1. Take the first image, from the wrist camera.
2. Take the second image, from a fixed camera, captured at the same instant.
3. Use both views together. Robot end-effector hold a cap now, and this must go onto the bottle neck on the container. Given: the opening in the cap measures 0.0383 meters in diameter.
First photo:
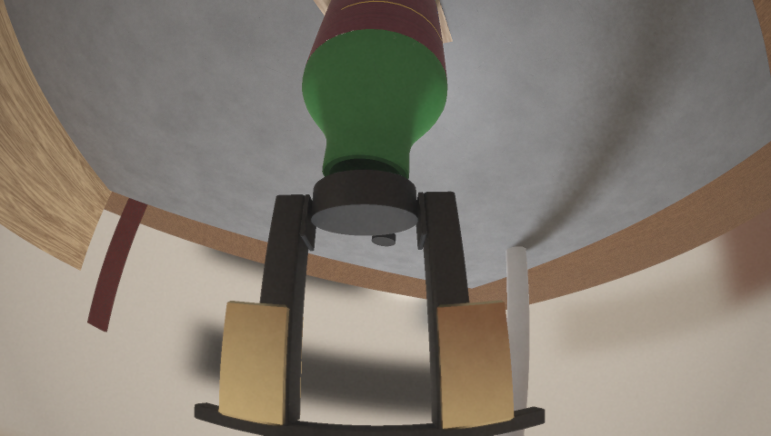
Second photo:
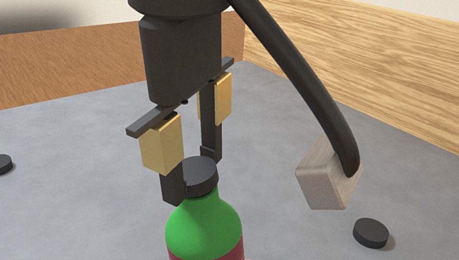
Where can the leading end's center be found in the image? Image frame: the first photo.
x=364, y=192
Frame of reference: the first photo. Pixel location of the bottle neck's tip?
x=365, y=177
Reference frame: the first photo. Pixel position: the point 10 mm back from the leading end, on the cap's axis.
x=364, y=215
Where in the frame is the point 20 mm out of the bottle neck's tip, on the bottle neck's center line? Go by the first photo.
x=360, y=222
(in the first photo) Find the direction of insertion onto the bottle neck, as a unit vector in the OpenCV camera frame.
[0.06, -0.93, 0.37]
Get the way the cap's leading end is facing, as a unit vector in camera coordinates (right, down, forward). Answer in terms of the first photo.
[-0.01, -0.94, 0.33]
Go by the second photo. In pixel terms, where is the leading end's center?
x=195, y=181
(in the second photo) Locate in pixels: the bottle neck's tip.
x=197, y=187
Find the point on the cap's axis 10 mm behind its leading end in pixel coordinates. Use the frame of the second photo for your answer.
x=193, y=172
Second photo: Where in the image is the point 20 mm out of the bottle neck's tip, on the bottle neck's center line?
x=194, y=169
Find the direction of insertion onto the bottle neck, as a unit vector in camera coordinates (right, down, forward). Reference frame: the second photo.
[0.08, 0.88, 0.47]
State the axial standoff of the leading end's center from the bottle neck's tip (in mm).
6.7 mm
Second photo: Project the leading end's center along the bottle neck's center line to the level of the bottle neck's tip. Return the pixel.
x=196, y=187
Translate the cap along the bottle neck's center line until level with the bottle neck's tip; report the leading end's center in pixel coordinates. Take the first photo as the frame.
x=366, y=177
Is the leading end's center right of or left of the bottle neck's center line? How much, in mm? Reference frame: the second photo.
Left, 0.7 mm
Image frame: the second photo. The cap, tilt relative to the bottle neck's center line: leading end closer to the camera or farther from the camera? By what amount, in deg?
Farther, 2°
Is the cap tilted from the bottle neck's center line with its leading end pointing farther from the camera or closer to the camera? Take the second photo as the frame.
Farther
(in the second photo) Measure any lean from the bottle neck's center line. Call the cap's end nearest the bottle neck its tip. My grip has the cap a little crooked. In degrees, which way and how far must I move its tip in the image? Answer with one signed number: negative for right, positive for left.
5°
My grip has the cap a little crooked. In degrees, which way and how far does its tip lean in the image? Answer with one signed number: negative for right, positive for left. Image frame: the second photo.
-5°
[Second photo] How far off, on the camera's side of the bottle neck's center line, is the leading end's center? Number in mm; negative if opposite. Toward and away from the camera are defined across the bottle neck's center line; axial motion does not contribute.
-0.1
